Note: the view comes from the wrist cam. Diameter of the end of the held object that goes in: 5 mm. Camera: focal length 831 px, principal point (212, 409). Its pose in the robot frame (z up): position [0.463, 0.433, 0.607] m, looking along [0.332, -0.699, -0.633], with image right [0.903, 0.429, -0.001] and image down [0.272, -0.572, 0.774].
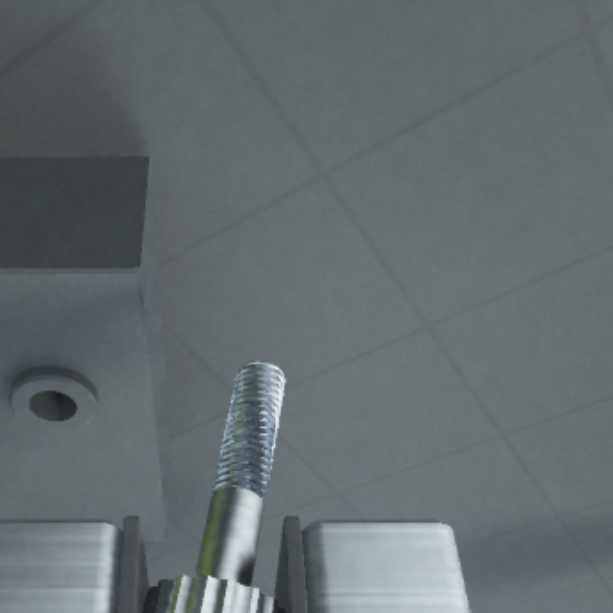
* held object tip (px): (261, 376)
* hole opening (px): (52, 406)
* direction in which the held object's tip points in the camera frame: [0.18, -0.77, 0.61]
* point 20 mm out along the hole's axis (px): (31, 539)
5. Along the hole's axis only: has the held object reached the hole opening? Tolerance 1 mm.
no
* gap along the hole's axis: 13.4 mm
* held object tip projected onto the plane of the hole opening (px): (256, 286)
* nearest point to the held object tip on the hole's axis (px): (39, 491)
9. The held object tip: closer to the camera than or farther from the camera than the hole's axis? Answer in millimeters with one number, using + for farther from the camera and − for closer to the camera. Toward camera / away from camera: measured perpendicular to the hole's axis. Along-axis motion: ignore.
-23.7
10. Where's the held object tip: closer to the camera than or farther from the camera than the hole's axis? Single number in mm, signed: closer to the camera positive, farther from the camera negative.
23.7
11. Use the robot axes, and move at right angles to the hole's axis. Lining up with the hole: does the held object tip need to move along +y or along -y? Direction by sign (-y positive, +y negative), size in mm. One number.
30.1
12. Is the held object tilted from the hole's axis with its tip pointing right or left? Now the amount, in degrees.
right, 10°
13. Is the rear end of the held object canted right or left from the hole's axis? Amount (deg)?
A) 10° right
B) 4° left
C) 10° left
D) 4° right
C
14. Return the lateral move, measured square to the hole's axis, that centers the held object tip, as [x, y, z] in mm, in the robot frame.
[-14.3, -30.1, 0.0]
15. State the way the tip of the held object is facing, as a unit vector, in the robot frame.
[0.15, 0.09, -0.98]
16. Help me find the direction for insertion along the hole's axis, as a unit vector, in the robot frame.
[0.00, 0.00, -1.00]
